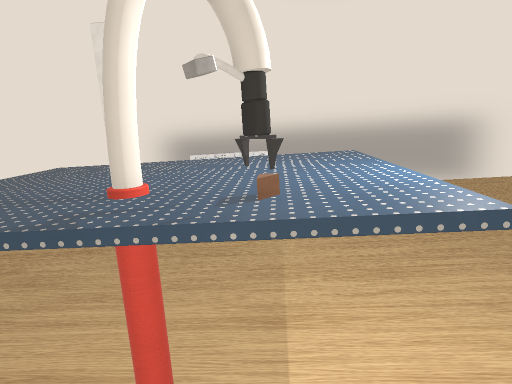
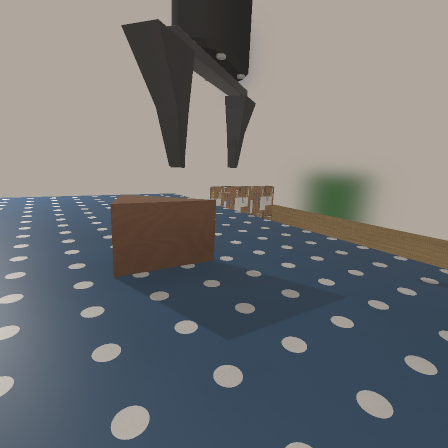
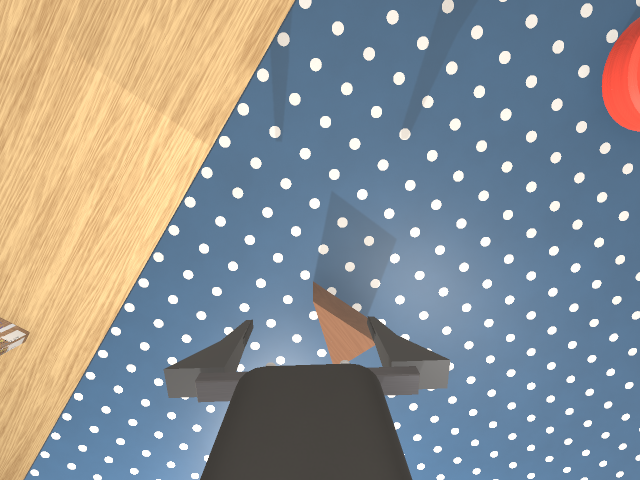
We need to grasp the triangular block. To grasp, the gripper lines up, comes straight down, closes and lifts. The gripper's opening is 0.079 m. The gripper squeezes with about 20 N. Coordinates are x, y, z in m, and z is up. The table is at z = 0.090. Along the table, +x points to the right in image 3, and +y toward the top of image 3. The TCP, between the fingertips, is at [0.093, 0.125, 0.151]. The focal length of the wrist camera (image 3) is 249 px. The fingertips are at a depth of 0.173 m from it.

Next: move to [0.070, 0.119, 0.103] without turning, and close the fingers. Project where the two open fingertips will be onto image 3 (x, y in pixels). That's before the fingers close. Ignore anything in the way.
[240, 300] and [330, 298]

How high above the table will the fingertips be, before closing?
0.013 m

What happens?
A finger hits the triangular block on the way in.

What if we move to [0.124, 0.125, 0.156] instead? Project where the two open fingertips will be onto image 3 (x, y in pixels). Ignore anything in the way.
[298, 327] and [414, 323]

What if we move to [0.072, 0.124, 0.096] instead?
[245, 291] and [332, 289]

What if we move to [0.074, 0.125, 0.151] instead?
[225, 323] and [340, 320]

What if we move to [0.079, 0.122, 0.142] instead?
[236, 319] and [345, 316]
